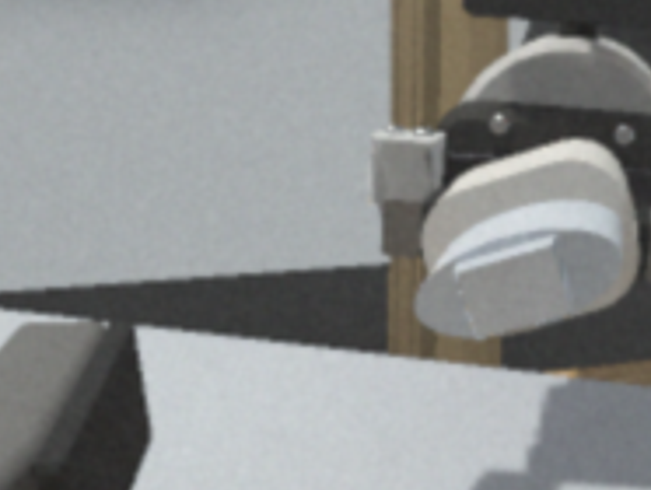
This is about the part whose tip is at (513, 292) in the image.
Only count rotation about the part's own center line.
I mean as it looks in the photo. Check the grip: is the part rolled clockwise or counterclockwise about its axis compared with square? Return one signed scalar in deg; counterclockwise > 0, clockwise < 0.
22
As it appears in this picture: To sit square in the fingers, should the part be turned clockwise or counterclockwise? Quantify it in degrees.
clockwise, 22 degrees
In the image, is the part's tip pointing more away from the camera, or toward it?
toward
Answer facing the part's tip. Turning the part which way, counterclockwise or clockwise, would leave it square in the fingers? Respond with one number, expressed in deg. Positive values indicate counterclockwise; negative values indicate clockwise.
-22
